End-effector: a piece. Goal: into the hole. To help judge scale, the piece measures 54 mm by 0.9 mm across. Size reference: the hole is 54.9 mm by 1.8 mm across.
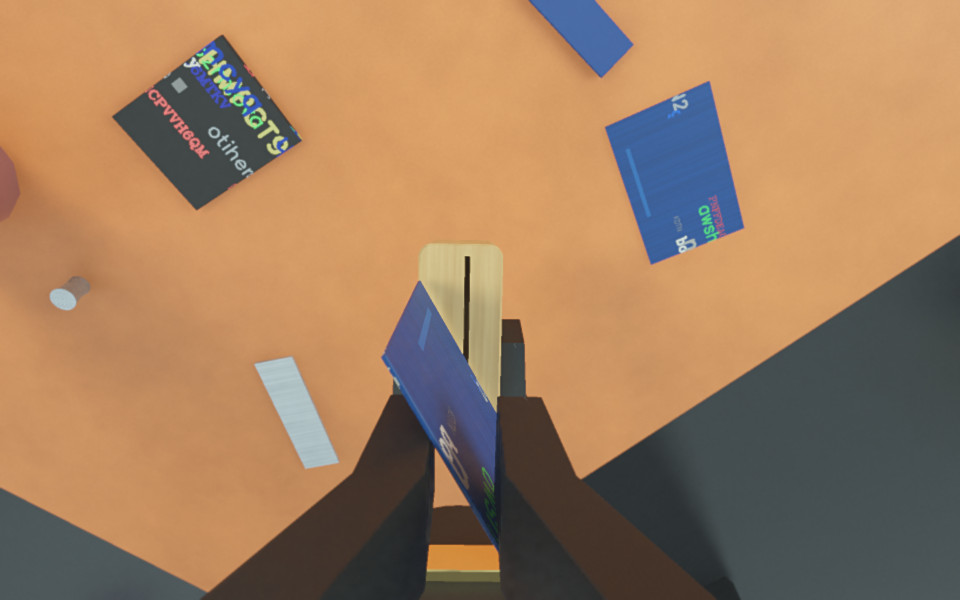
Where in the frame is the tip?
[462, 356]
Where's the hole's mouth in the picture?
[466, 344]
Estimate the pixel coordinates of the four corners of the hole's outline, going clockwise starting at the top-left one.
[464, 257], [470, 258], [467, 428], [461, 428]
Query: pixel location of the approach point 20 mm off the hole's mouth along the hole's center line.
[465, 359]
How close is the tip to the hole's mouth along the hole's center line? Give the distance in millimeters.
Unclear when looking along the axis: roughly 0 to 17 mm. A side view would help.
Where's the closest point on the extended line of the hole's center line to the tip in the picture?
[466, 346]
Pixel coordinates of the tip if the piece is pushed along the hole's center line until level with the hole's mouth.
[462, 354]
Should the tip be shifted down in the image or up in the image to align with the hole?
Up
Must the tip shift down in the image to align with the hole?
No
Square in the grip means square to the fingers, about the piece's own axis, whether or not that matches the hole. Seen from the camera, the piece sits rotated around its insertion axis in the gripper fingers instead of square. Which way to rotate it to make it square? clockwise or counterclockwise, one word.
clockwise
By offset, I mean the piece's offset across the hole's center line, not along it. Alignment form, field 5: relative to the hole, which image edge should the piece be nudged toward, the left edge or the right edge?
Right edge
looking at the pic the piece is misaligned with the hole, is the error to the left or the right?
to the left
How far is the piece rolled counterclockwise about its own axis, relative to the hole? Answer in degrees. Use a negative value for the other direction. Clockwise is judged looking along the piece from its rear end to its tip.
30
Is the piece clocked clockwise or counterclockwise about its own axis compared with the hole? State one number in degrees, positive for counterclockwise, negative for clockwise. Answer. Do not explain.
30
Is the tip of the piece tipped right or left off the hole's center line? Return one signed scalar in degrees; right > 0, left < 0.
-1
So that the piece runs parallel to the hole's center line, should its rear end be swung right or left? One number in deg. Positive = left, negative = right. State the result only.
1
